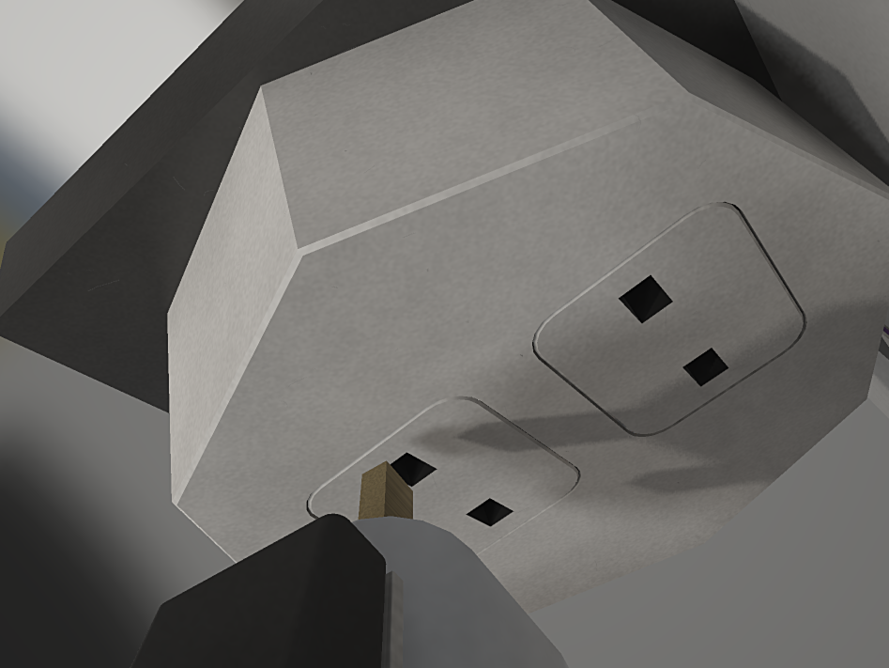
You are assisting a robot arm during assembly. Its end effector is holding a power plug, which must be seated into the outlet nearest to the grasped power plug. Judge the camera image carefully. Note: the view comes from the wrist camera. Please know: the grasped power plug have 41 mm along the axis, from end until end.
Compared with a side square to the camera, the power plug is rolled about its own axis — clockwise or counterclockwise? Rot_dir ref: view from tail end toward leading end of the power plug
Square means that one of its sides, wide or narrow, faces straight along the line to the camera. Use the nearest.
Counterclockwise
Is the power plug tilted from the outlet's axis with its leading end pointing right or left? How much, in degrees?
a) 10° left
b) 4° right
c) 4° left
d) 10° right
d
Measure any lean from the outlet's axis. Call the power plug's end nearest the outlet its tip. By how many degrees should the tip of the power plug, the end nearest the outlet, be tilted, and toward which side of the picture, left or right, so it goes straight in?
10° to the left
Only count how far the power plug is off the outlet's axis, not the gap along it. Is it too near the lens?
Yes
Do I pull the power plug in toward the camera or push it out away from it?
Push it out away from the camera, 8.6 mm.
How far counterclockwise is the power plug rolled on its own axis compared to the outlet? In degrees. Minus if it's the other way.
-7
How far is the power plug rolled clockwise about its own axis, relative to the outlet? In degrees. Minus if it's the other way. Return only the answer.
7
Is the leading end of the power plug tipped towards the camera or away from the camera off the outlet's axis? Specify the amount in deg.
Away, 18°
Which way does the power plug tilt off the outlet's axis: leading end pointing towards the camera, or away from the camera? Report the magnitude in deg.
Away, 18°
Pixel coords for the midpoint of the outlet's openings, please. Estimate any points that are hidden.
[452, 492]
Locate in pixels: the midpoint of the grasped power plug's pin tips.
[432, 530]
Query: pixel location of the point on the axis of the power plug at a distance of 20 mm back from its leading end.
[436, 651]
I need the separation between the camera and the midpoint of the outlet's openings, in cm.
12.5 cm
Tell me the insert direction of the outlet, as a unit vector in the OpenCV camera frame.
[-0.26, -0.66, 0.71]
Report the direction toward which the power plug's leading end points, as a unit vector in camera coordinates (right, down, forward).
[-0.03, -0.45, 0.89]
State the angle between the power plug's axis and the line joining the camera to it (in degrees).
43°
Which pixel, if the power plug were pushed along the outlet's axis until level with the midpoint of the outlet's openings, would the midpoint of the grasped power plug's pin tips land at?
[414, 472]
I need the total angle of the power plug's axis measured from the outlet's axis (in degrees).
21°
